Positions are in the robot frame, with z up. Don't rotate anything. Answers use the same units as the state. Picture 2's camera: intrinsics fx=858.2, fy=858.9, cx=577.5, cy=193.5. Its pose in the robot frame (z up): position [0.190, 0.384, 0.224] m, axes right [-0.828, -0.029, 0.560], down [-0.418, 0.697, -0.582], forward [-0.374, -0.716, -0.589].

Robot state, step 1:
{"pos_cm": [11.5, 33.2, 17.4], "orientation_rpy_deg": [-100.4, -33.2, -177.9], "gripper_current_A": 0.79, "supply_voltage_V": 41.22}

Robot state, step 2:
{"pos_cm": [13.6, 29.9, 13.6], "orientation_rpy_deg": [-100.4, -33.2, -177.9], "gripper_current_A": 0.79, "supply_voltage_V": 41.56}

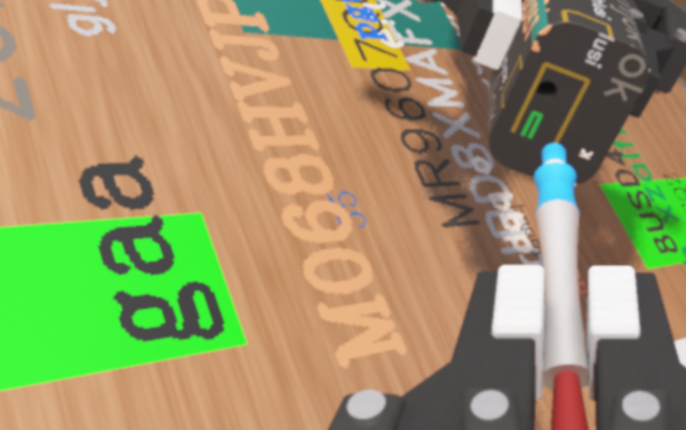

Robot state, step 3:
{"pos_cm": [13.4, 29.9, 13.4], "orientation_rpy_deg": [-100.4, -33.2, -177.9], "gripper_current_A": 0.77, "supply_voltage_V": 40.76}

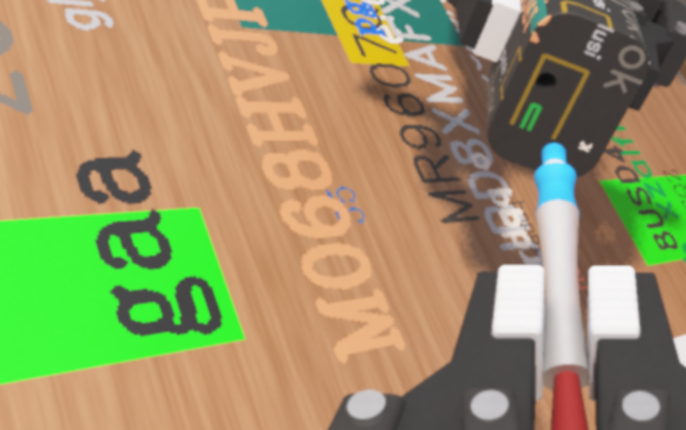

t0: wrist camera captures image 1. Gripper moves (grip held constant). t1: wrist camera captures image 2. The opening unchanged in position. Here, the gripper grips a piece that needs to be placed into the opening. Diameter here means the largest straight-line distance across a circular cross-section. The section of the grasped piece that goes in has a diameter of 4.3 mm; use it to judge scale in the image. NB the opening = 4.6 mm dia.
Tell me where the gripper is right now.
[13.4, 29.9, 13.4]
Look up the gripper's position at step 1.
[11.5, 33.2, 17.4]
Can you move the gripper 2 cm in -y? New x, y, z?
[13.4, 27.9, 13.4]
